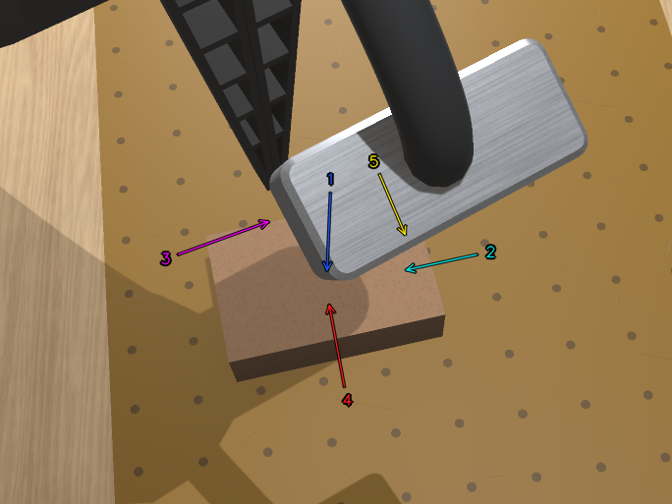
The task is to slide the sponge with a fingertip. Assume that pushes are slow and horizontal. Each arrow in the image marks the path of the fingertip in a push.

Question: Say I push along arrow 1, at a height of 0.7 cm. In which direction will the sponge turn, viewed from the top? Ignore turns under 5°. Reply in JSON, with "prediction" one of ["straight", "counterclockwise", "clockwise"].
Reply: {"prediction": "straight"}

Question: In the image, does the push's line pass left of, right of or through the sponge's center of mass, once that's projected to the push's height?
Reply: Through it

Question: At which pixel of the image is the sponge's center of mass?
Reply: (324, 286)

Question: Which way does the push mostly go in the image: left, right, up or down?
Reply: down

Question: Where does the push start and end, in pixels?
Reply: From (330, 192) to (327, 270)
